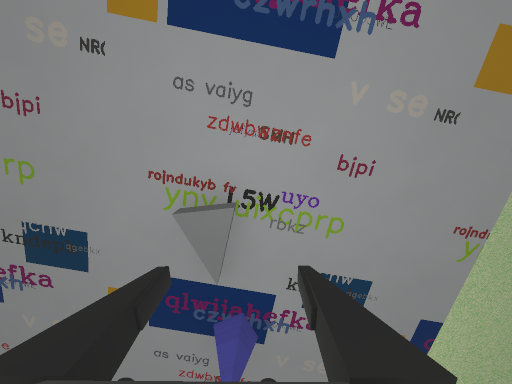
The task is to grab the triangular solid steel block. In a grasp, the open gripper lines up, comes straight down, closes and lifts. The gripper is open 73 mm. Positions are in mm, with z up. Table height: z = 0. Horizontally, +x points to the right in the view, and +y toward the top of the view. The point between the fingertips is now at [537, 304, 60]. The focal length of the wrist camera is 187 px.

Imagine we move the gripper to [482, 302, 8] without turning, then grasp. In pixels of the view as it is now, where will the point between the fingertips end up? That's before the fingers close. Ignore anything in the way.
[176, 236]

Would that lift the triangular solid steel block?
No
